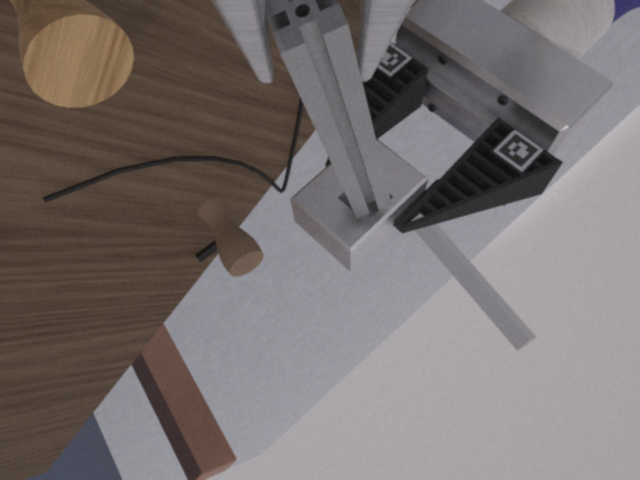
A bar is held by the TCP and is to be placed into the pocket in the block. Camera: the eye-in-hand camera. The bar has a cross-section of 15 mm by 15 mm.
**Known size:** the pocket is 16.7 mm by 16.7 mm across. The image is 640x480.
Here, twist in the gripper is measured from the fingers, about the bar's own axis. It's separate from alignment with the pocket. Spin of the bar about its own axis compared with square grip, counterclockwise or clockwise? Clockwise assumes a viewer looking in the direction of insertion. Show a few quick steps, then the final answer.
Across its tip, its midline runs from x=350, y=202 to x=384, y=188
Square in the fingers, that would run from x=349, y=196 to x=386, y=193
So it's rolled about 18° counterclockwise
Final answer: counterclockwise
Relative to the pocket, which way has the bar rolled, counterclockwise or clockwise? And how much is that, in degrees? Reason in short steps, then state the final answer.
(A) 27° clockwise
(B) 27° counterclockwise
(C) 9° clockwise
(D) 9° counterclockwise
Across its tip, its midline runs from x=350, y=202 to x=384, y=188
Matched to the pocket, that would run from x=355, y=208 to x=380, y=182
So it's rolled about 27° clockwise
Final answer: A
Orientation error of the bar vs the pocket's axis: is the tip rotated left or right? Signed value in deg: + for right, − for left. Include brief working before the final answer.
Tip at x=367, y=195
50 mm back along its center line: x=349, y=144
If it were straight, that would be at x=373, y=121
The difference has a component of 21.9 px left
At about 3.09 px/mm, that's 21.9 / 3.09 = 7.1 mm
Its back end leans asin(7.1 / 50) = 8° that way, so its tip points right
Final answer: 8
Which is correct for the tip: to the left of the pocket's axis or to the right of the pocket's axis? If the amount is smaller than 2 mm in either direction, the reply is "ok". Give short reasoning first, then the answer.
Tip at x=367, y=195, pocket at x=365, y=197
Gap along the axis ≈ 6.7 mm
Pushed straight in, it lands at x=367, y=202
Its miss has a component of 2.2 px right
Scale that way ≈ 2.38 px/mm
Offset = 2.2 / 2.38 = 0.9 mm
Final answer: ok
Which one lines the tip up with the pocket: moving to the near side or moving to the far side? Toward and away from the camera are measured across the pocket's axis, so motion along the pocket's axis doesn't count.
far side
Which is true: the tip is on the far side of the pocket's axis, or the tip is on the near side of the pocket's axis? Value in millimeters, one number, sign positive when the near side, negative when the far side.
2.7
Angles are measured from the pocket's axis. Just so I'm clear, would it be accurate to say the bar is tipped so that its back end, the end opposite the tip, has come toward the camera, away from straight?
Yes
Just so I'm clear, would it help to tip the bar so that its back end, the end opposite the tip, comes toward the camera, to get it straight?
No
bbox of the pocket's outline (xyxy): [337, 173, 393, 222]
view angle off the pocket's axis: 28°
